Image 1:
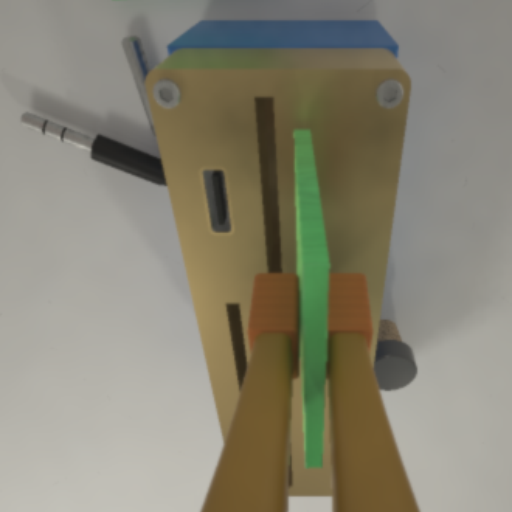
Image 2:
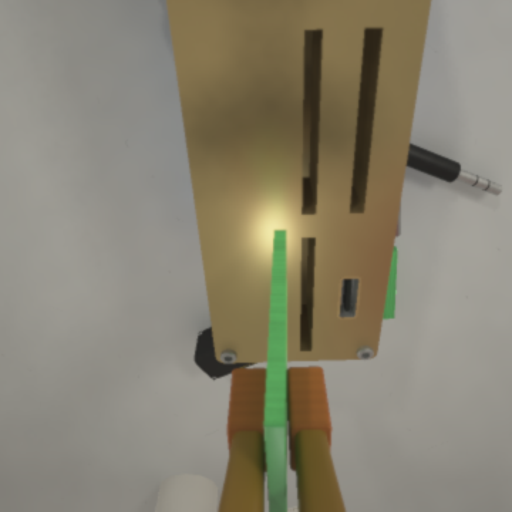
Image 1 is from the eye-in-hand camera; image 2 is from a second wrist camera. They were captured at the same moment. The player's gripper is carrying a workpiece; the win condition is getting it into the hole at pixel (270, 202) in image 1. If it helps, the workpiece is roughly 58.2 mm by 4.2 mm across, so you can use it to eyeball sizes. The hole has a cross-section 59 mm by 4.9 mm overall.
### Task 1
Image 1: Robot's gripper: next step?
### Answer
Swing the workpiece's tail end 3 deg to the left, pivoting on its leading end. Move the workpiece 10 mm to the left and 6 mm toward the viewer. Then slide it straight in.
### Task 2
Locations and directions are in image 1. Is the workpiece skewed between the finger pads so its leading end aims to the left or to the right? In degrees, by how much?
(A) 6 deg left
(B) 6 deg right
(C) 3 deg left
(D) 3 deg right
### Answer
C
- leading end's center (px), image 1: [303, 227]
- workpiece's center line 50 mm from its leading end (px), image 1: [311, 342]
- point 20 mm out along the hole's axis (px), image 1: [265, 236]
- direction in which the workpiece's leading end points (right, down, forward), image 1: [-0.05, -0.64, 0.76]
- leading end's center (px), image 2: [281, 293]
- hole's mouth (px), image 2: [307, 299]
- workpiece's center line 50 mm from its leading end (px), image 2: [278, 439]
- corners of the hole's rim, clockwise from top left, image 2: [301, 237], [315, 237], [311, 350], [299, 351]
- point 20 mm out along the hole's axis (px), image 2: [312, 344]
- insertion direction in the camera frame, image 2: [-0.01, -0.48, 0.88]
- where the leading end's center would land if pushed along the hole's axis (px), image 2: [281, 287]
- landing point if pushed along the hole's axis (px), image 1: [303, 222]
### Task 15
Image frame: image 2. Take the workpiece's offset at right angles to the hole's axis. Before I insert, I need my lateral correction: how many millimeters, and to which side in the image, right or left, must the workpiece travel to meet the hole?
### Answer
9 mm, right
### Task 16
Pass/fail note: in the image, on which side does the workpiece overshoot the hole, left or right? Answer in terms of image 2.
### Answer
Left
